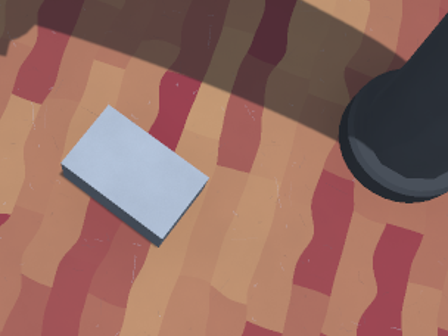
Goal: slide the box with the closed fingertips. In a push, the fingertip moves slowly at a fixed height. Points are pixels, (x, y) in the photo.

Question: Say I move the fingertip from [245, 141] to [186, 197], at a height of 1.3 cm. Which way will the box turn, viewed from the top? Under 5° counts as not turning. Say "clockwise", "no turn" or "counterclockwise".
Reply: clockwise
